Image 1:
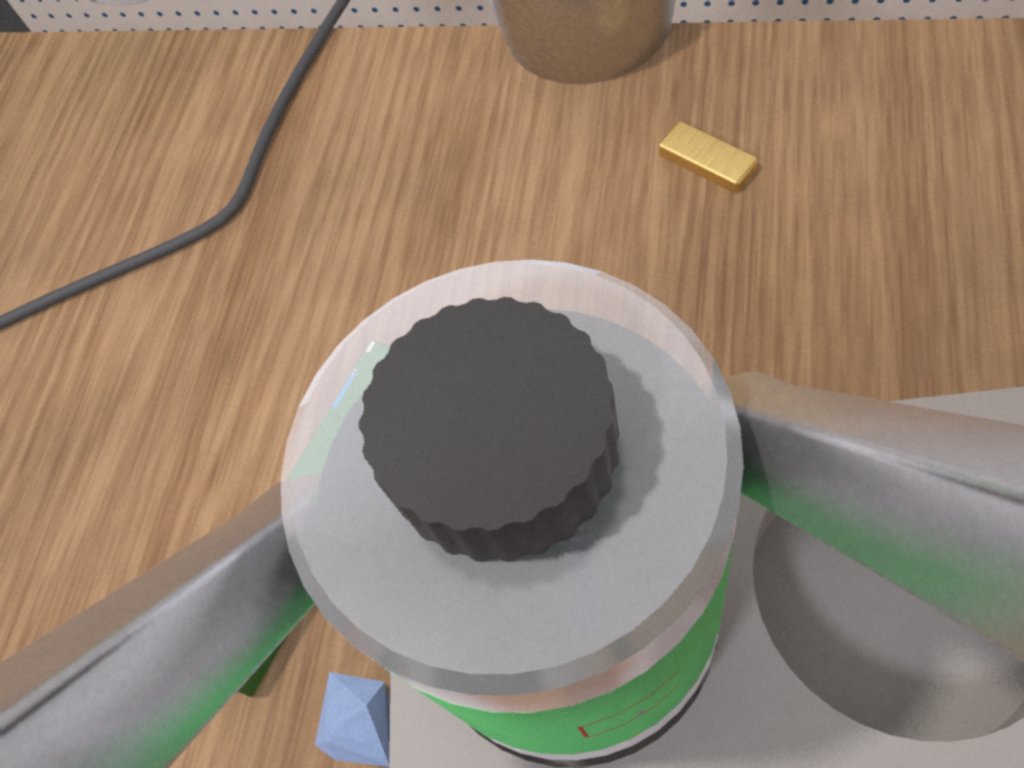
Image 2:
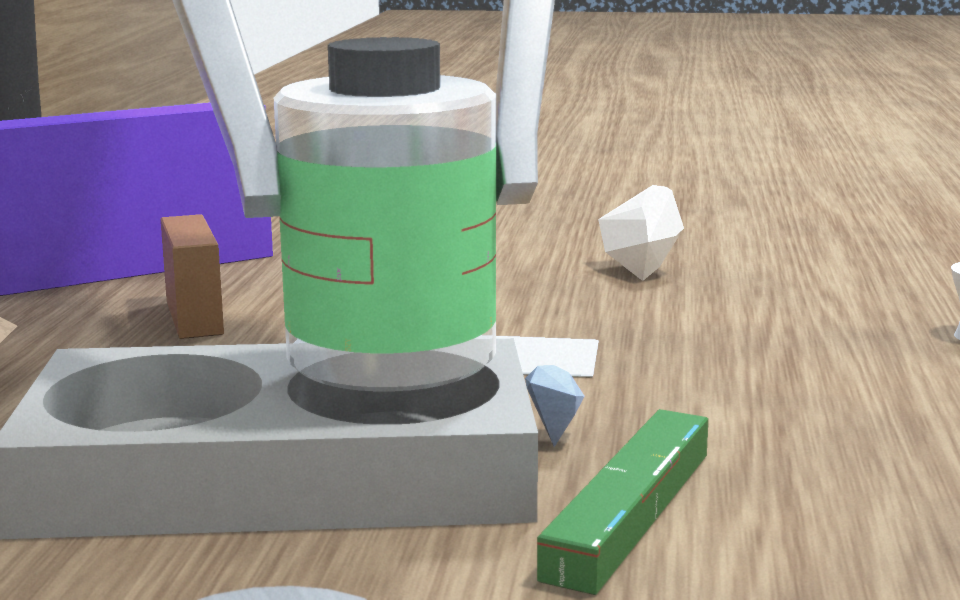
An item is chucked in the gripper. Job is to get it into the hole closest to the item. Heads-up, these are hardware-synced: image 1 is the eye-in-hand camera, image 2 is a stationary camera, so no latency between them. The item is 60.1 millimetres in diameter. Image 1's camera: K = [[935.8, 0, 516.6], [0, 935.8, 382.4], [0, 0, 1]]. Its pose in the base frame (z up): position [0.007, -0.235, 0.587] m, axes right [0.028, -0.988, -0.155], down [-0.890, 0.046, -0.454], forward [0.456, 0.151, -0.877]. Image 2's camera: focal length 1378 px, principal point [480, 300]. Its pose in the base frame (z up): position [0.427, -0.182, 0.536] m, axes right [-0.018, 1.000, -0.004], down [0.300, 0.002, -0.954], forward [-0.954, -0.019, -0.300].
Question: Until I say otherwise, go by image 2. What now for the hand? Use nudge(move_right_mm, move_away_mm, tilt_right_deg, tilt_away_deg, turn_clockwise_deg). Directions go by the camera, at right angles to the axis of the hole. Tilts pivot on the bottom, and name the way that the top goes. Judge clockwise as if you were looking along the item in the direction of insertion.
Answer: nudge(0.4, -0.3, 0, 0, 0)
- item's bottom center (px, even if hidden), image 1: [566, 599]
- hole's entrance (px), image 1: [569, 608]
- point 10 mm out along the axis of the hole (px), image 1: [563, 596]
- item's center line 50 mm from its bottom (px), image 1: [531, 517]
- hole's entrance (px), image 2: [393, 383]
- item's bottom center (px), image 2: [391, 356]
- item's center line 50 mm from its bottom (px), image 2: [387, 186]
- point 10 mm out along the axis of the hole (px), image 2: [393, 351]
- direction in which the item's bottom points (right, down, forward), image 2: [0.01, 0.95, 0.30]
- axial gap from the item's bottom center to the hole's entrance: 8.5 mm
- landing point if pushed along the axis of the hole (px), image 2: [392, 383]
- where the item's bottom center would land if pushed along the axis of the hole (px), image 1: [571, 609]
